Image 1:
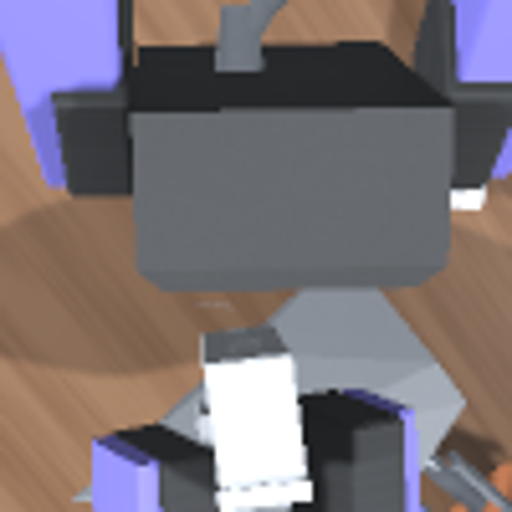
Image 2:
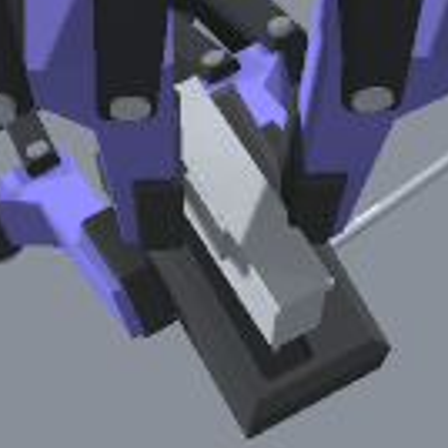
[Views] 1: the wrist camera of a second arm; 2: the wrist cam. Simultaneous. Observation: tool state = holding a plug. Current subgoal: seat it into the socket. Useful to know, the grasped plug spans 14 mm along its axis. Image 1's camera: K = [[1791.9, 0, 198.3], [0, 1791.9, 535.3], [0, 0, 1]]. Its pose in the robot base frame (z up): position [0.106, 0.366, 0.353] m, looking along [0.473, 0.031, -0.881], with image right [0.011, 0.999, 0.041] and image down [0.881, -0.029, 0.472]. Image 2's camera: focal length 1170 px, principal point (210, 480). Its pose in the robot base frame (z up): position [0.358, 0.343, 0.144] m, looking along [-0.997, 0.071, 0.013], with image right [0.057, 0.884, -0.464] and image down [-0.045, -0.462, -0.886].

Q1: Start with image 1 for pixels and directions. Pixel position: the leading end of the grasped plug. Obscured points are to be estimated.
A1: (241, 342)
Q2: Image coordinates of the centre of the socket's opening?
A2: (240, 228)
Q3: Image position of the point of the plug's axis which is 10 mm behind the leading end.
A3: (253, 435)
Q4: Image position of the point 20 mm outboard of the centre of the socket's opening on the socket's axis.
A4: (241, 414)
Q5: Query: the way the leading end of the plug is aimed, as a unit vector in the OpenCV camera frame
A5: [-0.13, -0.97, -0.19]
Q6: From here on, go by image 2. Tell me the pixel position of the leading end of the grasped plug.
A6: (233, 240)
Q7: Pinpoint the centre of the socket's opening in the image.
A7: (232, 268)
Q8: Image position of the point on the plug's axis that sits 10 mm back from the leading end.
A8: (235, 204)
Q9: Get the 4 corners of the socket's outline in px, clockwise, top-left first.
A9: (150, 182), (198, 157), (316, 356), (267, 383)
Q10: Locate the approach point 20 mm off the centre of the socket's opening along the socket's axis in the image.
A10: (234, 223)
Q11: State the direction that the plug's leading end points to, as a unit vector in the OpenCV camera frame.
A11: [-0.01, 0.36, 0.93]
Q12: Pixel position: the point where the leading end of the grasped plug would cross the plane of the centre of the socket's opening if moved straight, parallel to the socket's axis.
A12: (231, 266)
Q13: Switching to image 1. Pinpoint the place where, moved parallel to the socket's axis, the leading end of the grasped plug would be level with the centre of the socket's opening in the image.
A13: (241, 229)
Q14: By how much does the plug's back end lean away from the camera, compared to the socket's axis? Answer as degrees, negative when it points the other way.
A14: -10.0
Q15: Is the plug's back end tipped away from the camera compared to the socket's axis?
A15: No
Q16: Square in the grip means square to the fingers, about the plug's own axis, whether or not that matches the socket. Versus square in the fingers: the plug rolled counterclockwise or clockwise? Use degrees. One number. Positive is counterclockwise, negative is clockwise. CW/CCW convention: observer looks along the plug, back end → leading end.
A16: +26.1
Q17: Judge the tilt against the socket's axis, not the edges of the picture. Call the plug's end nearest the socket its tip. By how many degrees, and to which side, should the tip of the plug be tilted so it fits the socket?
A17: 6.9° to the right
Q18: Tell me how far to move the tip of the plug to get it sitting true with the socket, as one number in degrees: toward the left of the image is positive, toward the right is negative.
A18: -6.9°
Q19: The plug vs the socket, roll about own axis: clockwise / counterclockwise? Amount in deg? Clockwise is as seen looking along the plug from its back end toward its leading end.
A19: 0.0°
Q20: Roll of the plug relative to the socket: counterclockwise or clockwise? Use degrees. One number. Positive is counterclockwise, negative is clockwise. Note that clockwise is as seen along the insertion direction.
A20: 0.0
